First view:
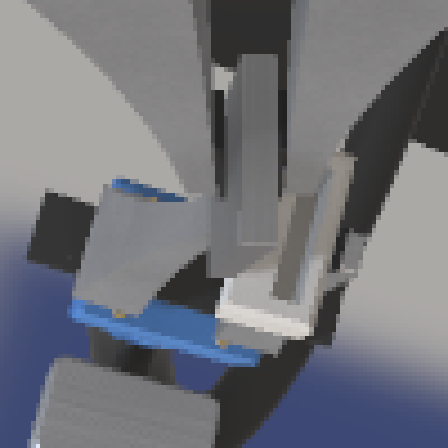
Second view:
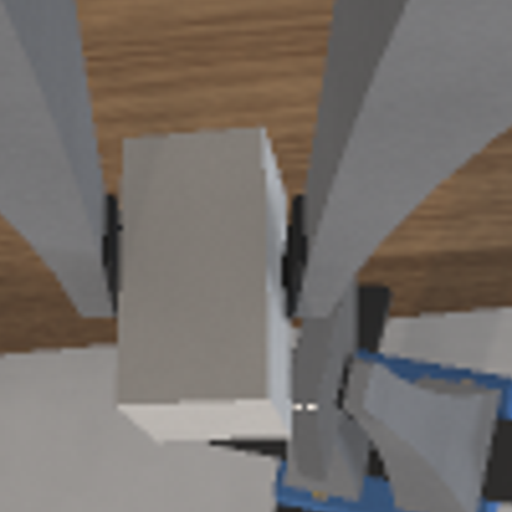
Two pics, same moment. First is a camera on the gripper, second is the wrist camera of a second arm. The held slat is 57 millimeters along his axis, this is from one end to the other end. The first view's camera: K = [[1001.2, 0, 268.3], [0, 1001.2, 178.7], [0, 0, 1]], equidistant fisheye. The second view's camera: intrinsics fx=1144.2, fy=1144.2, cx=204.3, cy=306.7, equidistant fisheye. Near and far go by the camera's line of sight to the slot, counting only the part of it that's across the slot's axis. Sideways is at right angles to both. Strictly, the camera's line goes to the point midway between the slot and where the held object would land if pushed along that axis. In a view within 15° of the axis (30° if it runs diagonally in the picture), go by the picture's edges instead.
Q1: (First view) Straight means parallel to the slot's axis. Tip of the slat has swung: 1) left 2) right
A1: 1
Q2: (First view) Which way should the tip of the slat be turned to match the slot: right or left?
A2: Right
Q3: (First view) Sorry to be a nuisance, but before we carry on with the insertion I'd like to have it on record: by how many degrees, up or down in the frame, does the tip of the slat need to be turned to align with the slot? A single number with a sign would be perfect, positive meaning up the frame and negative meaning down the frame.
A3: -2°
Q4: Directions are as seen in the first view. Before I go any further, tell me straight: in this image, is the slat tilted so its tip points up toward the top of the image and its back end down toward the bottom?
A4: Yes
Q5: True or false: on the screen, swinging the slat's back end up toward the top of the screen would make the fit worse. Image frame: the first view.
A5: False
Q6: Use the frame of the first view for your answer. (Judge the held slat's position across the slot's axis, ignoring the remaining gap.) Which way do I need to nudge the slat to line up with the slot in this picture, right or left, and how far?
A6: Right, 15.9 mm
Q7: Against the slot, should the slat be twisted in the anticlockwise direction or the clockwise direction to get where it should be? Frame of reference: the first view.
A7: clockwise
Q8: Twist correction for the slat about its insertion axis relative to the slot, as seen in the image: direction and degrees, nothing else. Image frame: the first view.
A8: clockwise 15°
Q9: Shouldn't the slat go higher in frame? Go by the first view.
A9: No
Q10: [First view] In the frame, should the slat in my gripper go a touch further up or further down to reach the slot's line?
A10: down
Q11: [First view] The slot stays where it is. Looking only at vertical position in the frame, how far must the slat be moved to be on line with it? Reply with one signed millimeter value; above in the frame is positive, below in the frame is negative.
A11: -3.9 mm
